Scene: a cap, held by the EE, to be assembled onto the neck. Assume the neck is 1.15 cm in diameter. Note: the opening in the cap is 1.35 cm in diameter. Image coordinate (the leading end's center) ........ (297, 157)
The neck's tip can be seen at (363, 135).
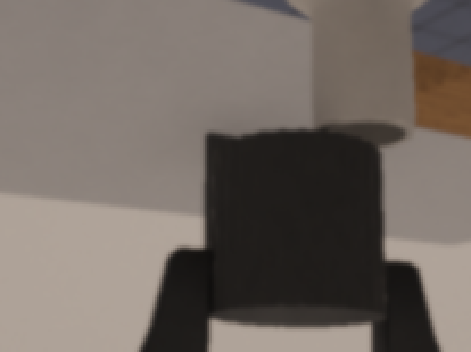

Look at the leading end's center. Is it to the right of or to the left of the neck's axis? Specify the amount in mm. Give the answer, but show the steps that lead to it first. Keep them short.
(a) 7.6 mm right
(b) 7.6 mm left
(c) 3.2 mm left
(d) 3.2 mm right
Leading end at (297, 157), neck at (363, 135)
Gap along the axis ≈ 1.7 mm
Pushed straight on, it lands at (297, 143)
Its miss has a component of 66.7 px to the left
Scale that way ≈ 8.8 px/mm
Offset = 66.7 / 8.8 = 7.6 mm
=> b
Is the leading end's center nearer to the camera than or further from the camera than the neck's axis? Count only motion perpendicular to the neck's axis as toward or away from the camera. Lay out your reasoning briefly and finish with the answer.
Leading end at (297, 157), neck at (363, 135)
Gap along the axis ≈ 1.7 mm
Pushed straight on, it lands at (297, 143)
Its miss has a component of 6.4 px further from the camera
Scale that way ≈ 2.69 px/mm
Offset = 6.4 / 2.69 = 2.4 mm
=> further
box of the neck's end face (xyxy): [312, 119, 415, 150]
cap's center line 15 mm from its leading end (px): (297, 287)
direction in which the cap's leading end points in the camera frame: [0.01, -0.96, 0.28]
